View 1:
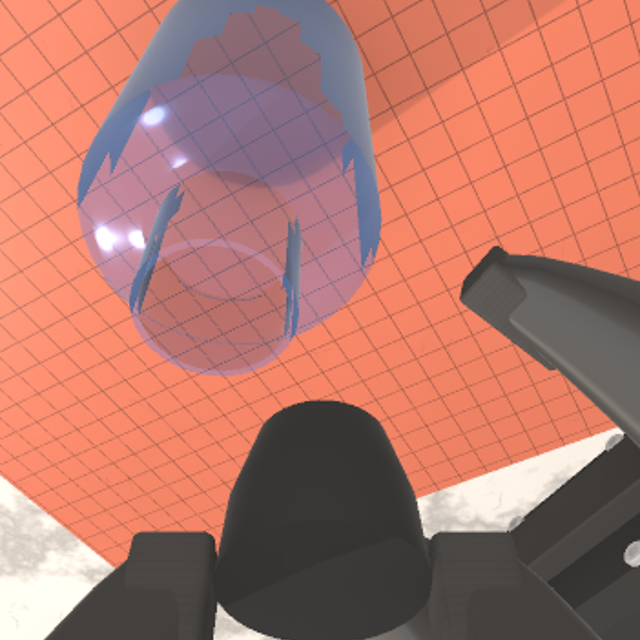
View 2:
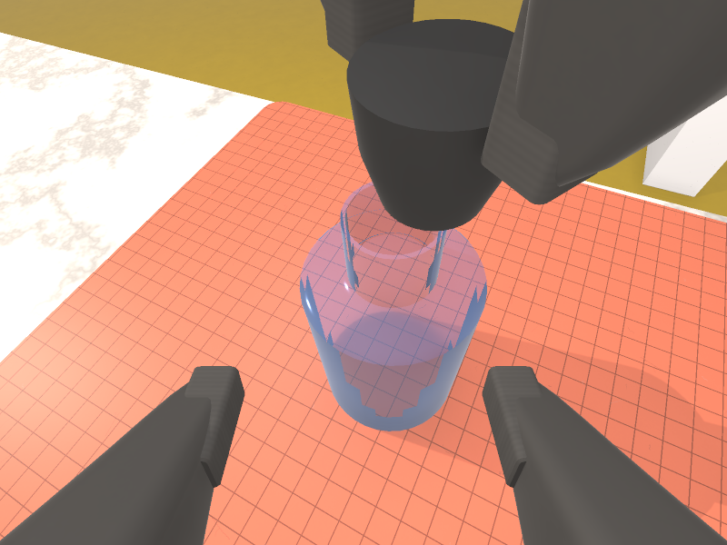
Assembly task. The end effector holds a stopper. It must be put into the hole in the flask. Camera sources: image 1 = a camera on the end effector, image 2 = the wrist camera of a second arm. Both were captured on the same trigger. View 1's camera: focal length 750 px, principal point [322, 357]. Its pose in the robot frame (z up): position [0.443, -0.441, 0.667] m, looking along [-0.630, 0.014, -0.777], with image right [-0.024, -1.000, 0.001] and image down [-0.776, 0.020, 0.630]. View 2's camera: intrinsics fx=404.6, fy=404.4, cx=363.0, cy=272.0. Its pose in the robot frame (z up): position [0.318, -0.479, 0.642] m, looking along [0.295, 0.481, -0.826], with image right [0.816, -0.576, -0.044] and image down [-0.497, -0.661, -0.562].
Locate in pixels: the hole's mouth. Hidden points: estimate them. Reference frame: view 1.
[214, 312]

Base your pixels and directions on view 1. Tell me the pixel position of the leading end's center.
[322, 447]

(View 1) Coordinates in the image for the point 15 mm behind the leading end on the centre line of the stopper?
[322, 528]

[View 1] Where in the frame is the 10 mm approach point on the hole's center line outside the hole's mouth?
[208, 347]

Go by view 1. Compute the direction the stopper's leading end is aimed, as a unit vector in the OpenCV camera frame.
[0.00, -0.65, 0.76]

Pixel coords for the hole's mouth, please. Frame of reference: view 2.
[393, 215]

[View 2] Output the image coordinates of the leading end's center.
[431, 190]

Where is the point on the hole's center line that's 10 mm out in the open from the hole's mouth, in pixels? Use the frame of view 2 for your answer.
[394, 189]

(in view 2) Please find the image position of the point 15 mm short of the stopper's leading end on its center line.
[438, 123]

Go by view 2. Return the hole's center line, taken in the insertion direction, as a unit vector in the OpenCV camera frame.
[0.04, 0.56, 0.83]

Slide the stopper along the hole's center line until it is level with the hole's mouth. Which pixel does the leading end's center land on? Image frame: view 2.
[421, 271]

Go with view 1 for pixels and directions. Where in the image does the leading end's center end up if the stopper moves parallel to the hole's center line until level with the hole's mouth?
[322, 336]

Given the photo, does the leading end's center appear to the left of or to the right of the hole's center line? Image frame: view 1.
Right

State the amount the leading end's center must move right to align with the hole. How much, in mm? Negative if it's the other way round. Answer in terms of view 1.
-19.5

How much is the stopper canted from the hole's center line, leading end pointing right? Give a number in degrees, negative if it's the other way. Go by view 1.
0

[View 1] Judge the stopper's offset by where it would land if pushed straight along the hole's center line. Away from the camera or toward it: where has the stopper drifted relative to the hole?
Away from it

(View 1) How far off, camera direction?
3.2 mm too far from the camera.

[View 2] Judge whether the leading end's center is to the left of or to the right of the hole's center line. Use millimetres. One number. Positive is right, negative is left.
8.1

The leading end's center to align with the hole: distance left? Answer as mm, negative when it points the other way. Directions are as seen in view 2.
8.1
